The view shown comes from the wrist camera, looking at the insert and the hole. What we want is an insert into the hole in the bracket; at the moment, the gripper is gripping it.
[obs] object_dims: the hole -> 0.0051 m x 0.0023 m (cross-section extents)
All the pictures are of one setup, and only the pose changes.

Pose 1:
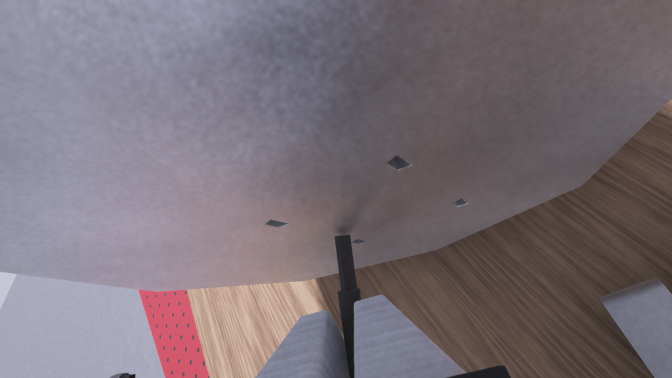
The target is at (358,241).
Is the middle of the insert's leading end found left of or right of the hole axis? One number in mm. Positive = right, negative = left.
-4.0
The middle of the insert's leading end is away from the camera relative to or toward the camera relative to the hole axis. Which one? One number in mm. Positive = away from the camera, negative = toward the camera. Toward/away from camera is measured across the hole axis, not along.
-10.5
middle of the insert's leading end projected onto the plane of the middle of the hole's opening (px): (341,233)

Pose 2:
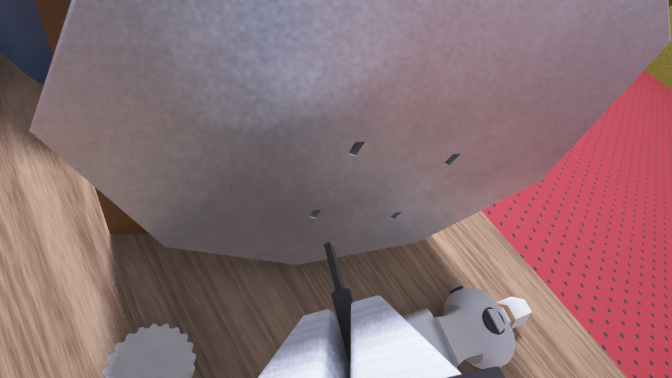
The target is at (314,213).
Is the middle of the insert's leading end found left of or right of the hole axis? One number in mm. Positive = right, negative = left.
2.2
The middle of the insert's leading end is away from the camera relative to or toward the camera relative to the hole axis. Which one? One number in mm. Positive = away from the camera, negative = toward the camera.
-4.5
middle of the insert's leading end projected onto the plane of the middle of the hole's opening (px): (320,205)

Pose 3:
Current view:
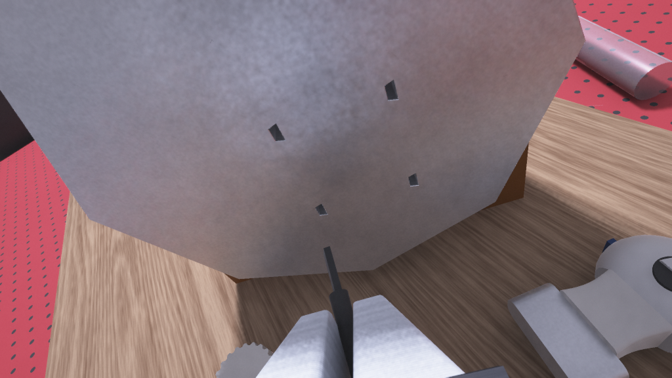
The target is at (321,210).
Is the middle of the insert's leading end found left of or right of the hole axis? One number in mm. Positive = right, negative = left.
0.3
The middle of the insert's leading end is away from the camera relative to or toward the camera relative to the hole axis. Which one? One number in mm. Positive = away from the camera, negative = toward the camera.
1.1
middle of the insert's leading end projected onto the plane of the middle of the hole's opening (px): (322,212)

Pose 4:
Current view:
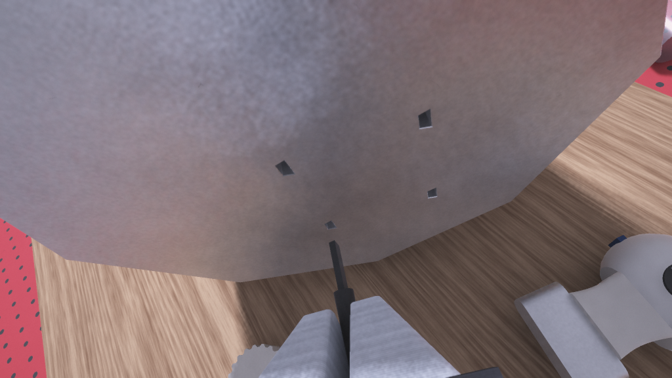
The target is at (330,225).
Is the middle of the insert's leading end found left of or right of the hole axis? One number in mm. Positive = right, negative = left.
0.0
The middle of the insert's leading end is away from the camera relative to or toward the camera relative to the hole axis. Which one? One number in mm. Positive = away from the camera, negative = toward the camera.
0.0
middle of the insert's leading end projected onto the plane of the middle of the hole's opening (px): (330,225)

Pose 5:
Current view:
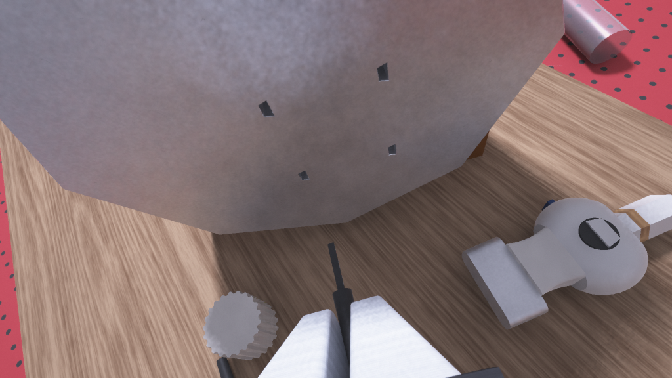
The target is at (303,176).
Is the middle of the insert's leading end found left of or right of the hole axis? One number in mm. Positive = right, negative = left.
4.2
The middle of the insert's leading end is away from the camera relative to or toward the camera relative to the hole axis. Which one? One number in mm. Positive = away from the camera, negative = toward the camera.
-1.7
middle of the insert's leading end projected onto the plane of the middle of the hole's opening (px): (316,170)

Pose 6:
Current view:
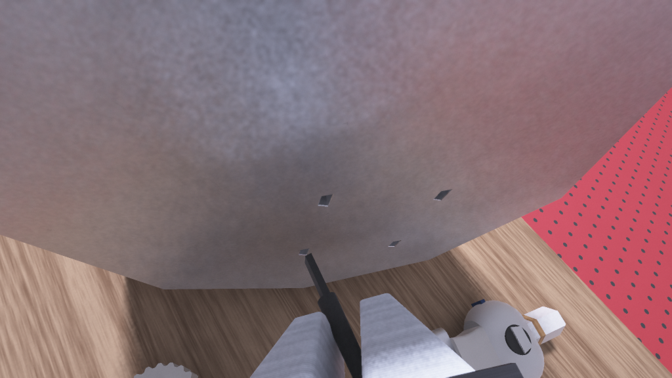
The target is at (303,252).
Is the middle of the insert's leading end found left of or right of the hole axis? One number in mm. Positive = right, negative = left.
0.8
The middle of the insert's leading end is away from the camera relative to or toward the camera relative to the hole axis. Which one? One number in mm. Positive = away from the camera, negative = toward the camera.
-3.1
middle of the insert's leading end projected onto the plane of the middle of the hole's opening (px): (306,247)

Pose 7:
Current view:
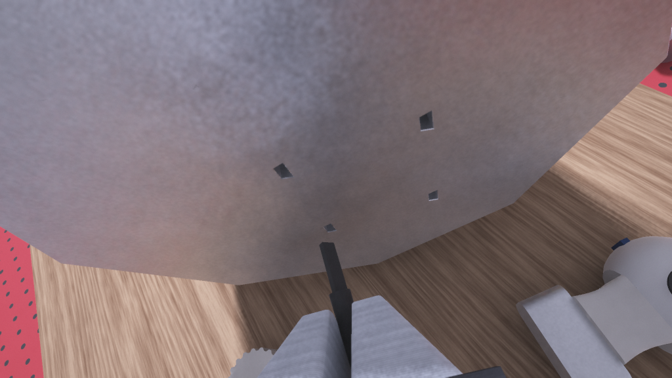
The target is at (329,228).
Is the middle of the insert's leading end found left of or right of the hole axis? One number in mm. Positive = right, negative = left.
-1.8
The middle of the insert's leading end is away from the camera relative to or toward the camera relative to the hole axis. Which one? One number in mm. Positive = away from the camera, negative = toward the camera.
-0.7
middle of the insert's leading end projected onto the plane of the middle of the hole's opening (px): (323,228)

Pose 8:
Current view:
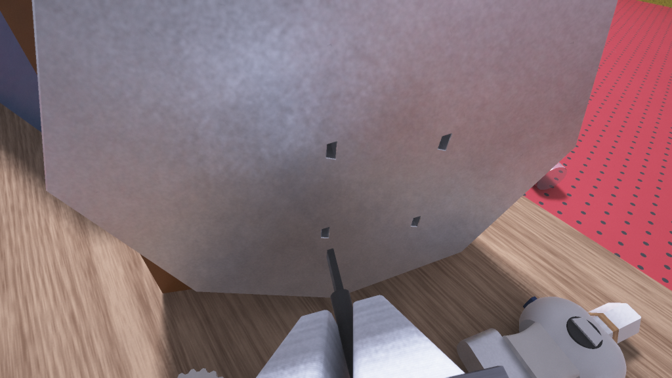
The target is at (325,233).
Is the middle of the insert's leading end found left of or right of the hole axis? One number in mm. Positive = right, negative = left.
-0.1
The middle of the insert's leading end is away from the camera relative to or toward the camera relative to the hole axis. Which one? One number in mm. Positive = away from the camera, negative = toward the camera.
0.0
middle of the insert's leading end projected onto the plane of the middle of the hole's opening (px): (324,233)
